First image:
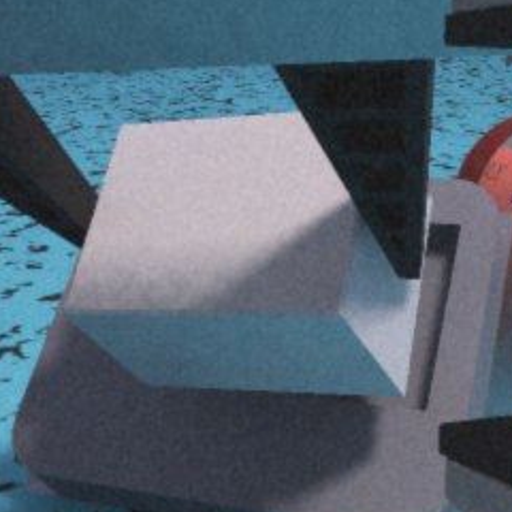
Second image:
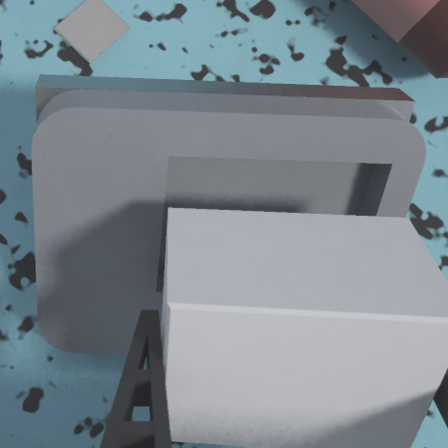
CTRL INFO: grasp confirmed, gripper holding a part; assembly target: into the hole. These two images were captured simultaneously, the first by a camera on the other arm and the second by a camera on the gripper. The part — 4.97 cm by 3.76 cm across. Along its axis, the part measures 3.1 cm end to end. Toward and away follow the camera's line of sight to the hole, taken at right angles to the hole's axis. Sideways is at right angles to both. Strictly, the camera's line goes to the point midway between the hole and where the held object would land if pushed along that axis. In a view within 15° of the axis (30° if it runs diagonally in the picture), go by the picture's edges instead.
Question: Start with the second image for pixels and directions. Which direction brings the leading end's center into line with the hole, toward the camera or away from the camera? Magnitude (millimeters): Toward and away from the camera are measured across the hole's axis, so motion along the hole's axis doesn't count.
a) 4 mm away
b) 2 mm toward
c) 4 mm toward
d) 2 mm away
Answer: c
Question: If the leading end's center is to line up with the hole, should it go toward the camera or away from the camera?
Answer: toward
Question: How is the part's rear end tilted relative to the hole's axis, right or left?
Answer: left
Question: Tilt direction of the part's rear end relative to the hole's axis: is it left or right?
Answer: left
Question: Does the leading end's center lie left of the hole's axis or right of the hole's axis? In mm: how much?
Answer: left, 3 mm
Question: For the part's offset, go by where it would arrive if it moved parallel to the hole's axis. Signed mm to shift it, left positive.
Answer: -3 mm
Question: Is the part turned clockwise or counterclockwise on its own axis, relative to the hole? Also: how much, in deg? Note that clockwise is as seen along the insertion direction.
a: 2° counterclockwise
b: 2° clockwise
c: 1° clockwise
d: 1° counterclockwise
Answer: a
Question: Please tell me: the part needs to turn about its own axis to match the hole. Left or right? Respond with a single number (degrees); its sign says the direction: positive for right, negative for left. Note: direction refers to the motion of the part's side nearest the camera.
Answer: 2
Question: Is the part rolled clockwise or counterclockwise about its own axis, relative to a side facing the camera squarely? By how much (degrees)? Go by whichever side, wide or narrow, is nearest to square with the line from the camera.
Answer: clockwise, 18°
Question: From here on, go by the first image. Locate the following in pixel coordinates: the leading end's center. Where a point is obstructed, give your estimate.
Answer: (289, 295)
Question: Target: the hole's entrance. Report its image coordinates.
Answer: (315, 302)
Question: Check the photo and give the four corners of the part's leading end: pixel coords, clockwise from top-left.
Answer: (196, 213), (429, 205), (402, 394), (152, 383)
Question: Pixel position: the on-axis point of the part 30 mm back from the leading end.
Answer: (221, 213)
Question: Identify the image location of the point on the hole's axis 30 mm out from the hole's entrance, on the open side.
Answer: (268, 218)
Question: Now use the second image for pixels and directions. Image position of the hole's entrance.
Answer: (266, 232)
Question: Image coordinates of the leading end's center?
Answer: (272, 279)
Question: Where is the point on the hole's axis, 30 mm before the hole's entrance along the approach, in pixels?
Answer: (300, 313)
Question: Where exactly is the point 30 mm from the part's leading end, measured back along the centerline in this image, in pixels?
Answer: (295, 382)
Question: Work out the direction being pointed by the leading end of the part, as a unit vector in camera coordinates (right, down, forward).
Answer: [0.08, -0.55, 0.83]
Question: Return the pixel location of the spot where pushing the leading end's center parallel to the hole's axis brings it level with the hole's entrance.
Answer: (261, 250)
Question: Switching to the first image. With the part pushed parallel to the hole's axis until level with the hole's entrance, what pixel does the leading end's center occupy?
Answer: (307, 326)
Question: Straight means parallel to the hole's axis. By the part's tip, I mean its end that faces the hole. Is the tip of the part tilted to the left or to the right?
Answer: The tip is tilted to the right.
